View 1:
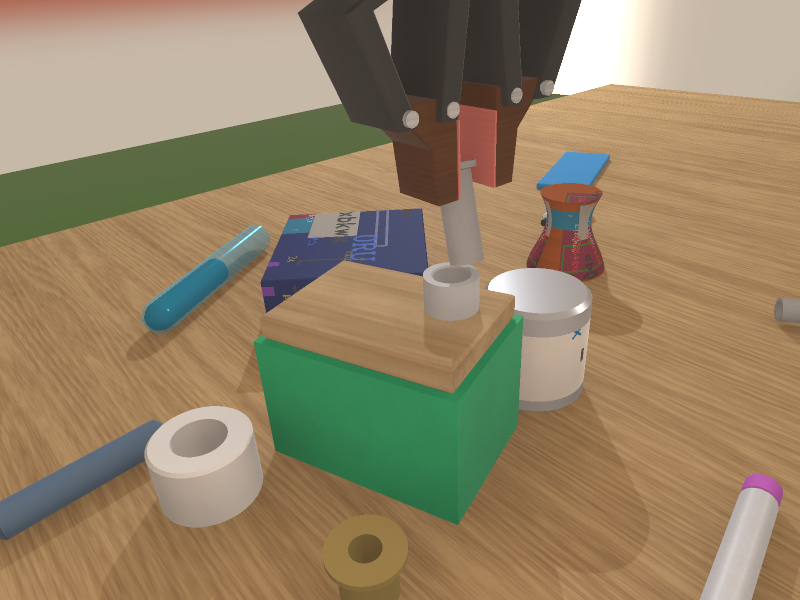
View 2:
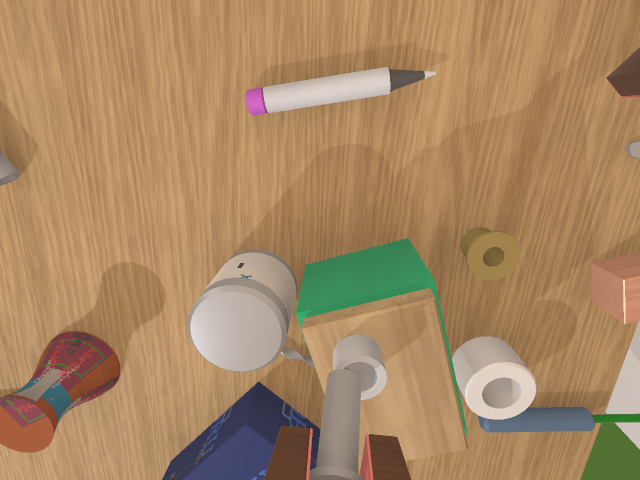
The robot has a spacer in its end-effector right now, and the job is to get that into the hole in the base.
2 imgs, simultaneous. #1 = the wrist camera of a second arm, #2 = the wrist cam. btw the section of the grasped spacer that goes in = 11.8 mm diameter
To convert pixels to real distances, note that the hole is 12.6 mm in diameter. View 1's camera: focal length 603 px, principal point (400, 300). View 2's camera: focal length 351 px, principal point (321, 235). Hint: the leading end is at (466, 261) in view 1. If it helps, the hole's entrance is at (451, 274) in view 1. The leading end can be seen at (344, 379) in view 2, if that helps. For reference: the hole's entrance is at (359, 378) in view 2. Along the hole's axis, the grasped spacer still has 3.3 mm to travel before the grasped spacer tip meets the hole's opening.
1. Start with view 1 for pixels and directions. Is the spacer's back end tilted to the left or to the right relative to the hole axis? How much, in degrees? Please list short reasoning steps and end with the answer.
Leading end at (466, 261)
20 mm back along its center line: (457, 202)
If it were straight, that would be at (466, 205)
The difference has a component of 9.2 px to the left
At about 3.08 px/mm, that's 9.2 / 3.08 = 3.0 mm
Its back end leans asin(3.0 / 20) = 9° that way, so its leading end points to the right
Final answer: 9° left
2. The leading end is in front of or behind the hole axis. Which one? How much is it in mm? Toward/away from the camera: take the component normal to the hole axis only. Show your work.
View 1: leading end at (466, 261), hole at (451, 274)
View 2: leading end at (344, 379), hole at (359, 378)
Let g be the gap along the axis, d the offset away from view 1's camera, and s the offset to the right in view 1
s ≈ 5.4 mm
In view 1 it looks 4.2 mm out along the axis: 0.9 g + 0.44 d - 0.01 s = 4.2
In view 2 it looks -5.4 mm across the axis (right is positive): -0.82 d - 0.58 s = -5.4
Solving: g = 3.4 mm, d = 2.8 mm
Final answer: 2.8 mm behind
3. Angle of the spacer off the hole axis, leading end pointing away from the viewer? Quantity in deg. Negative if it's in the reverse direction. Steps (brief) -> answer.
If it were straight, the spacer would be seen about 65° from end-on
It's seen about 80° from end-on
Its back end leans 80 - 65 = 15° away from the viewer, so its leading end points toward the viewer
Final answer: -15
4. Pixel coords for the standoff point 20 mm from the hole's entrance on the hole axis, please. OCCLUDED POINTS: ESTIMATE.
(450, 218)
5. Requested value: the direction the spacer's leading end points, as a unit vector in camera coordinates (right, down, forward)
[0.18, 0.96, 0.22]
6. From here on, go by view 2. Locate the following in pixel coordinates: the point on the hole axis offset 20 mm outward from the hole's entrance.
(364, 424)
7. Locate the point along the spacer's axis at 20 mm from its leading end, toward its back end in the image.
(339, 439)
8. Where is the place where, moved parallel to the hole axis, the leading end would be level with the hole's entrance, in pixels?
(343, 372)
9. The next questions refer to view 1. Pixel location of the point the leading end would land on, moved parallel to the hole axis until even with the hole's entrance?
(466, 270)
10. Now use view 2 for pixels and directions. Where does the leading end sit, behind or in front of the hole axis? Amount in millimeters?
2.6 mm in front
